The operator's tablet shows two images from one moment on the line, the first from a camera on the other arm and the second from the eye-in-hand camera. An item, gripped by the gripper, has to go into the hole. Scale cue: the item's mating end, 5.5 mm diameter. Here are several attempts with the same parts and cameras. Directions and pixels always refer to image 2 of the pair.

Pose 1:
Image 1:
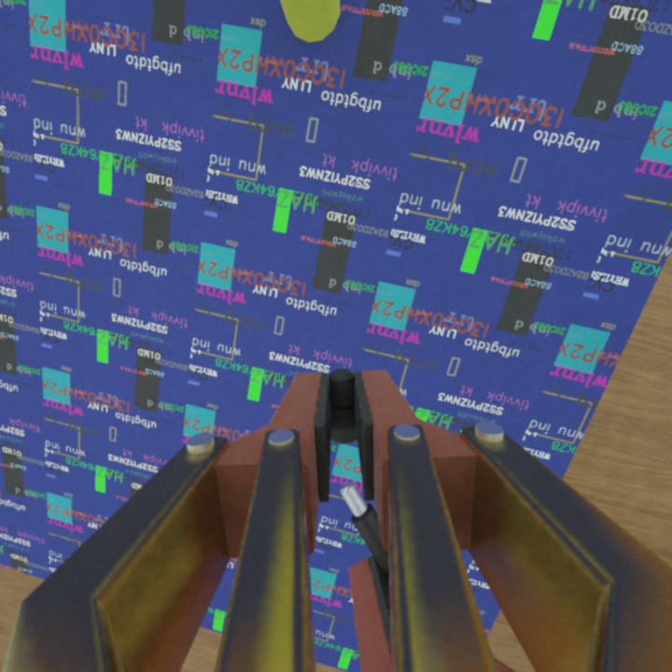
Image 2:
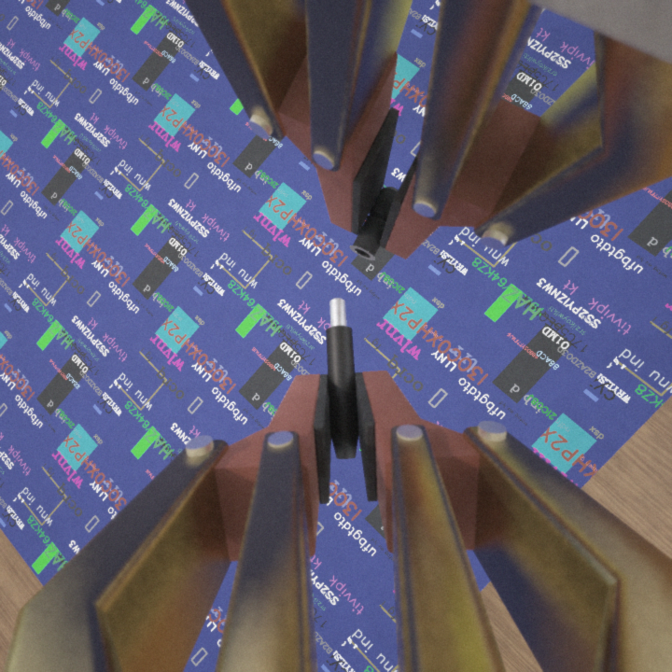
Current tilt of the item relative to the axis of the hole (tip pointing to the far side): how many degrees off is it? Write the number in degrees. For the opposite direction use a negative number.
21

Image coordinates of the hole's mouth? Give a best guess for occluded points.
(362, 253)

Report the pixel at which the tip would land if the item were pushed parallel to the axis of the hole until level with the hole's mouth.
(362, 251)

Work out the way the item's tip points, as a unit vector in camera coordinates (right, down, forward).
[-0.05, -0.96, 0.27]

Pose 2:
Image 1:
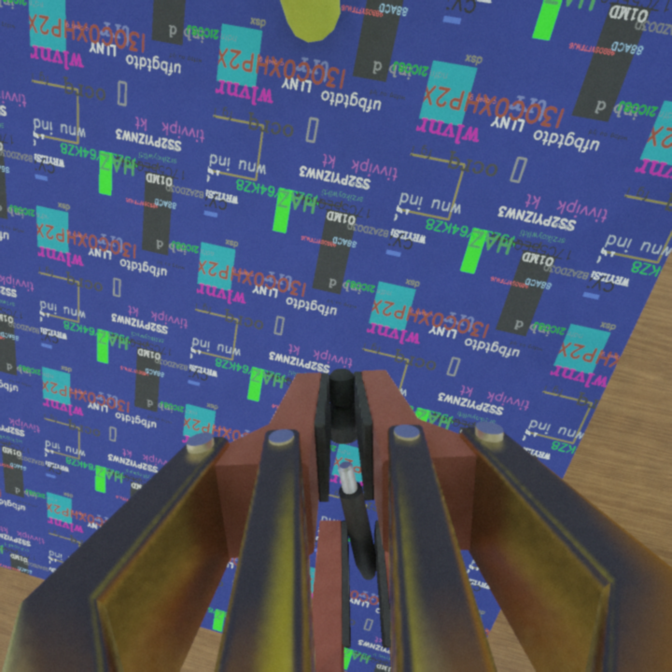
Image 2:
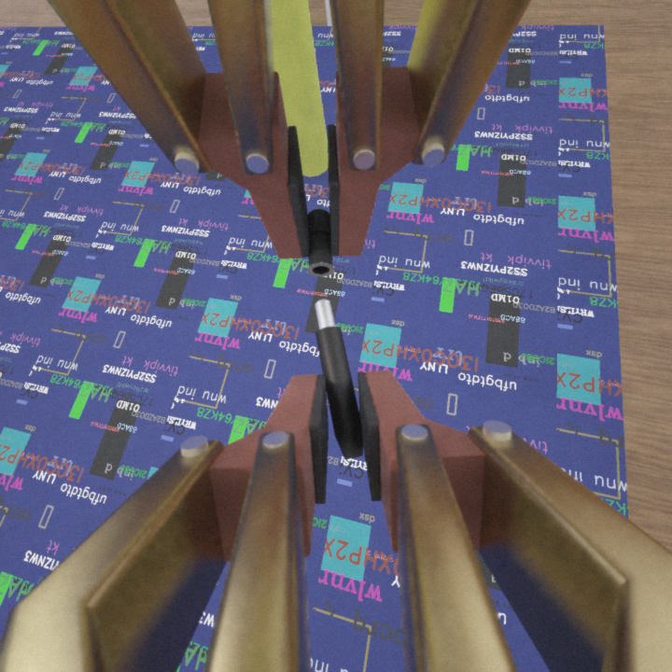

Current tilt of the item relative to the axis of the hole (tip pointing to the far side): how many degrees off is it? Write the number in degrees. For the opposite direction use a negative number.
0

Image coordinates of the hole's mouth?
(321, 270)

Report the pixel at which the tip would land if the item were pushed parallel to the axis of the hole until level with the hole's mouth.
(320, 270)

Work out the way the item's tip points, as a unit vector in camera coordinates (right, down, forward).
[-0.20, -0.95, 0.26]

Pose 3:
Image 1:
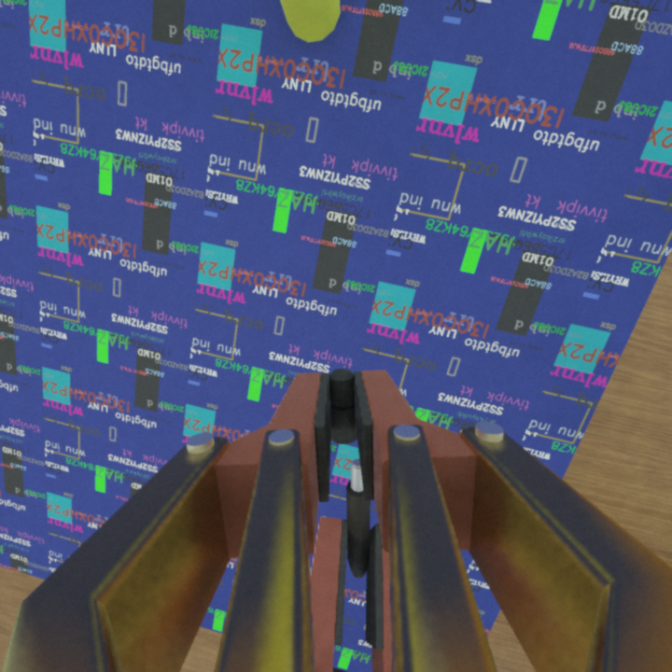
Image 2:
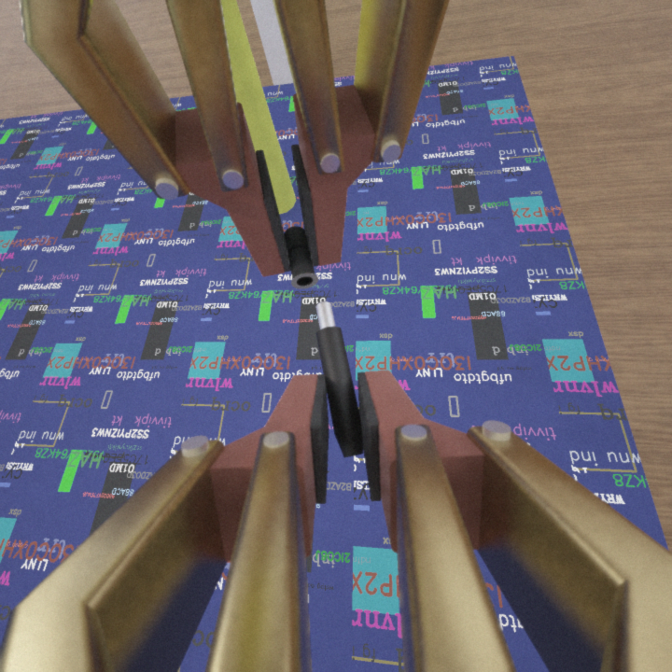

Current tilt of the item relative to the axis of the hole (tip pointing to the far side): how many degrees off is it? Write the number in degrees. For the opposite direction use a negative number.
-1

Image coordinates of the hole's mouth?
(304, 281)

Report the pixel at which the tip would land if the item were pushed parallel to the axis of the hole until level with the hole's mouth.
(317, 278)

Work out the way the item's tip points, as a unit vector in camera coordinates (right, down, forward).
[-0.19, -0.92, 0.35]

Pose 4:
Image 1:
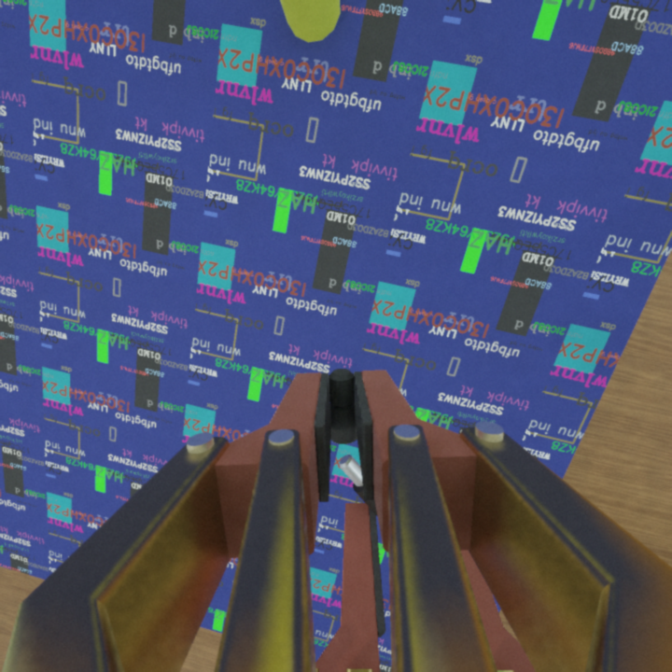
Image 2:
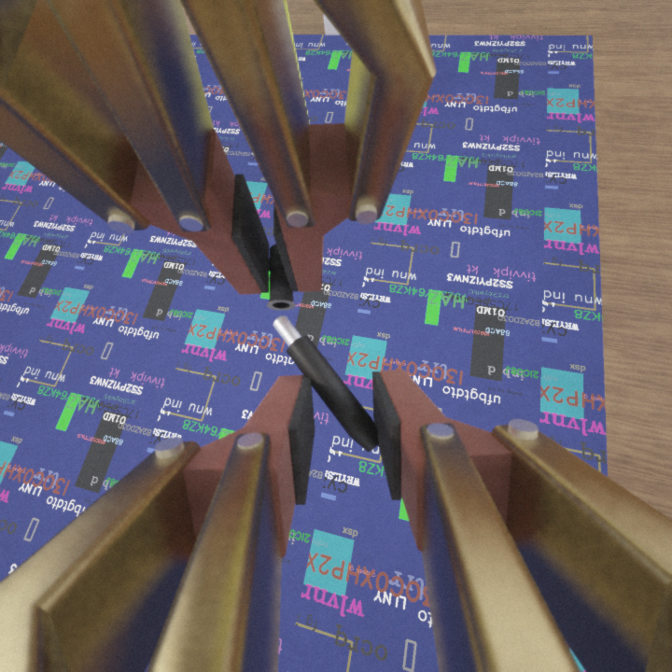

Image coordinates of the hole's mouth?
(281, 305)

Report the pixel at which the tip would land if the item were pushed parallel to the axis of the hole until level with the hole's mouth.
(278, 301)

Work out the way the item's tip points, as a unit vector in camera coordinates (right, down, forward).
[-0.61, -0.76, 0.20]

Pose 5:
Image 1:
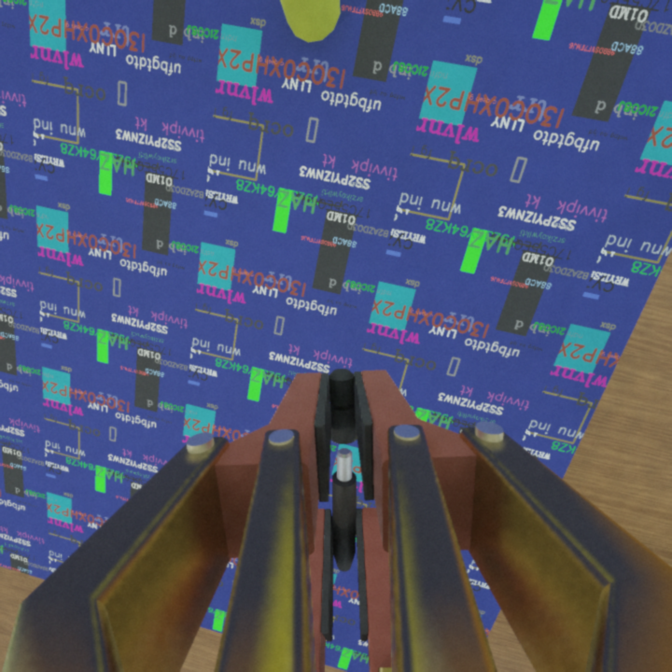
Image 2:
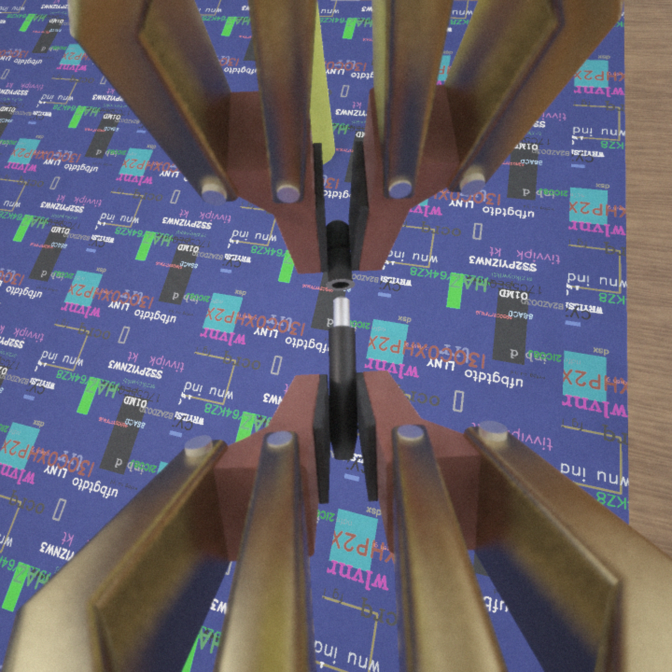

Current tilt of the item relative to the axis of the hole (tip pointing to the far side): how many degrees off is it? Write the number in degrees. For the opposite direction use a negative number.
0

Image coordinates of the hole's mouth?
(340, 285)

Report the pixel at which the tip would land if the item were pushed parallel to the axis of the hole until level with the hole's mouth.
(340, 283)

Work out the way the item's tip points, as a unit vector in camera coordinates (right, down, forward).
[-0.01, -0.98, 0.21]

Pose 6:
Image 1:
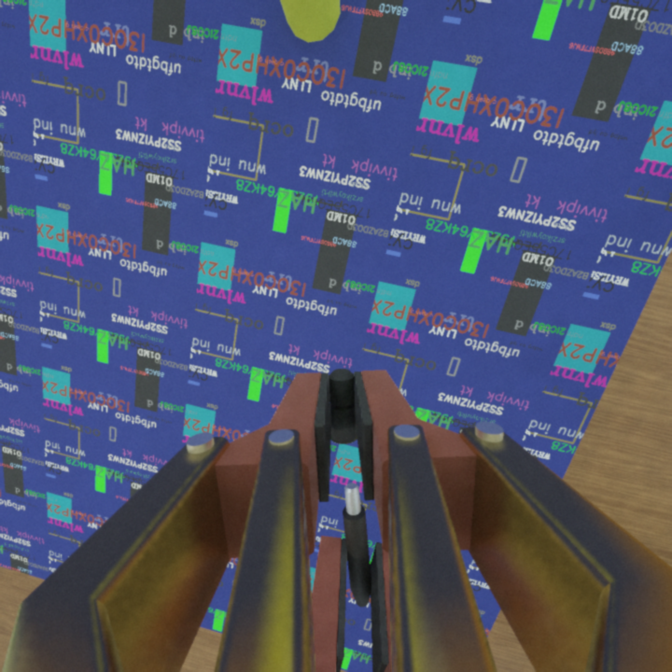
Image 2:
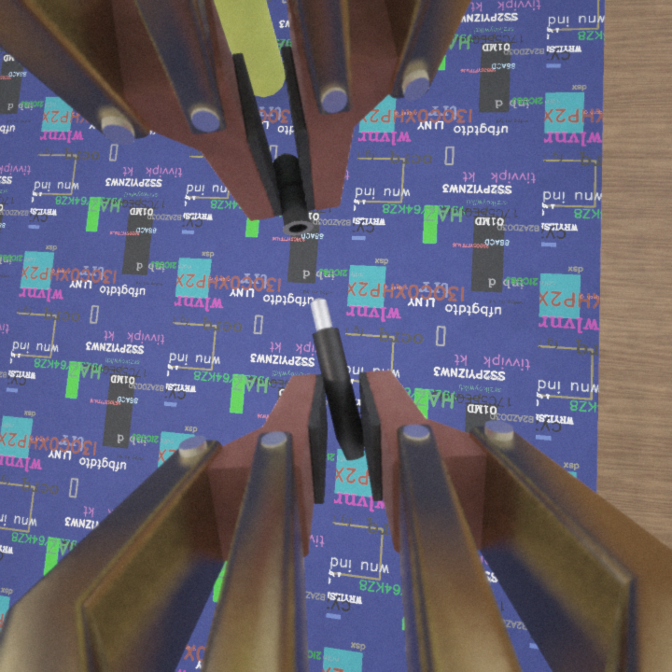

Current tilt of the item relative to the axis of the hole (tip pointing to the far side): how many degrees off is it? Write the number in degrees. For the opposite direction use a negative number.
5

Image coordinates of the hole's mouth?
(298, 228)

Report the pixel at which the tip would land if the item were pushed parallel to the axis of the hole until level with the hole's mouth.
(305, 231)

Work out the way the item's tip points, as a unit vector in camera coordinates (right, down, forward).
[-0.23, -0.96, 0.14]
